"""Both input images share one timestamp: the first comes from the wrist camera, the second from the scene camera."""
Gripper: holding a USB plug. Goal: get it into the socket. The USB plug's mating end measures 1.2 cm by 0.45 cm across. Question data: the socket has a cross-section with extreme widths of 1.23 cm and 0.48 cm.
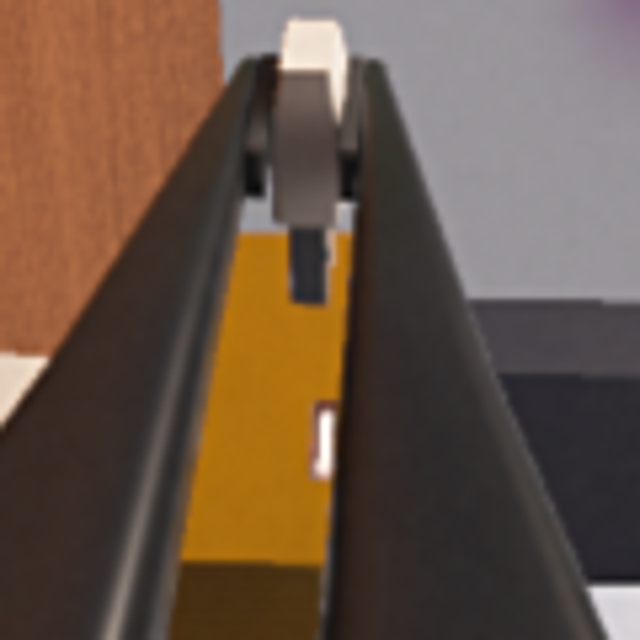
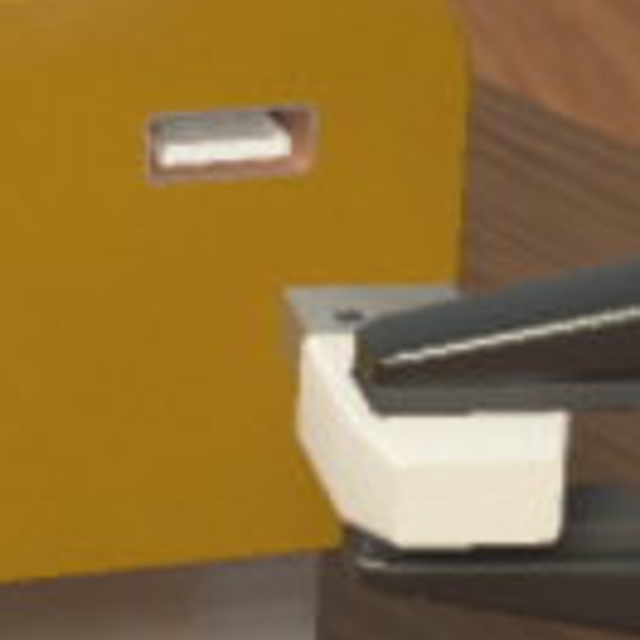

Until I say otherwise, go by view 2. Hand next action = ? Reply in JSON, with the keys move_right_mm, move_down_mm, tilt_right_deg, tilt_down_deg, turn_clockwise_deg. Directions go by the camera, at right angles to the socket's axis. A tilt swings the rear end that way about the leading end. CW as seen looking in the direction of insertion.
{"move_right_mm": 0.0, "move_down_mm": -1.8, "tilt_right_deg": 7, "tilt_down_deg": 1, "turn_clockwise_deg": -1}
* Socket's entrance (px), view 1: [331, 438]
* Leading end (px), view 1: [312, 274]
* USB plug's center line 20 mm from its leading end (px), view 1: [310, 133]
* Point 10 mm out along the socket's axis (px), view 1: [330, 386]
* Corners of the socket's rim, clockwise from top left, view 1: [316, 400], [352, 401], [348, 478], [310, 477]
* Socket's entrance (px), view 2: [230, 143]
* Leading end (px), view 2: [366, 316]
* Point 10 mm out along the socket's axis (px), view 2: [273, 190]
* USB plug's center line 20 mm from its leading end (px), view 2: [435, 430]
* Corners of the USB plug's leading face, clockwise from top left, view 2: [281, 286], [454, 282], [449, 344], [278, 349]
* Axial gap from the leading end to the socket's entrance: 29.9 mm
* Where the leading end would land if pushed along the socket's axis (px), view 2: [230, 166]
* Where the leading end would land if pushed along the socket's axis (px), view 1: [318, 438]

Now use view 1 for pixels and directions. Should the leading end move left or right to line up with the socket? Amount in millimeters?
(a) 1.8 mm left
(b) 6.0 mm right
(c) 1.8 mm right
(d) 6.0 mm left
c

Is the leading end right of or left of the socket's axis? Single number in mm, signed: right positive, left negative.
-1.8
